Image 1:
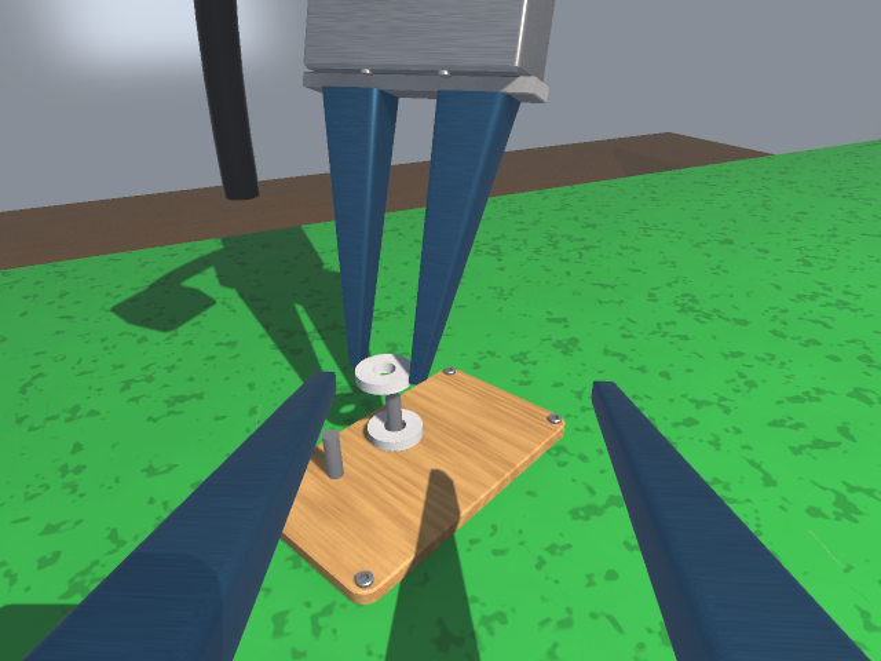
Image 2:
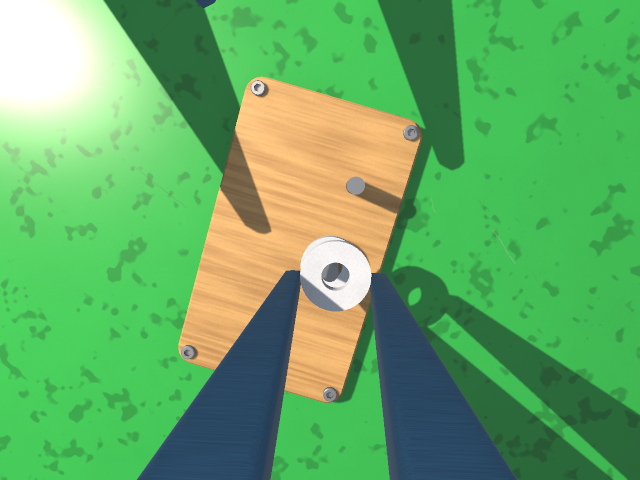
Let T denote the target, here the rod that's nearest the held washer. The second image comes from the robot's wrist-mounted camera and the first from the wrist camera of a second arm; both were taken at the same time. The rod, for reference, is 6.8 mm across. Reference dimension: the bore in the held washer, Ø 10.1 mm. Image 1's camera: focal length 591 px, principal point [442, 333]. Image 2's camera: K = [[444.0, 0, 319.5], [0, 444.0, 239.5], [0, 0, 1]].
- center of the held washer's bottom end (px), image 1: [385, 379]
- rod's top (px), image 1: [392, 396]
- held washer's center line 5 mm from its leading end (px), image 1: [384, 369]
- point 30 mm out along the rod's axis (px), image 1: [388, 337]
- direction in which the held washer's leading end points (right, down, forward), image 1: [0.02, 0.88, 0.48]
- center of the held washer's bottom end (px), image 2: [335, 273]
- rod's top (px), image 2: [329, 273]
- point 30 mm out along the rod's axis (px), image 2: [328, 290]
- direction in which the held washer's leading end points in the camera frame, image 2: [0.04, -0.11, 0.99]
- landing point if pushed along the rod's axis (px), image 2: [335, 269]
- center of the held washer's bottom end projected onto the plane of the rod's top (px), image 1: [386, 397]
